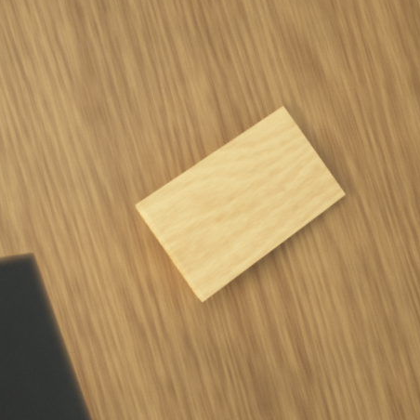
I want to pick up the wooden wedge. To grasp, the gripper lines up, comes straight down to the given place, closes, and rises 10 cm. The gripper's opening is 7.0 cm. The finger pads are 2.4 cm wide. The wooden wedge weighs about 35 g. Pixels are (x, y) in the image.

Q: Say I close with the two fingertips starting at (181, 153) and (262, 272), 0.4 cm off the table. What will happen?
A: It's held firmly, and lifts cleanly.
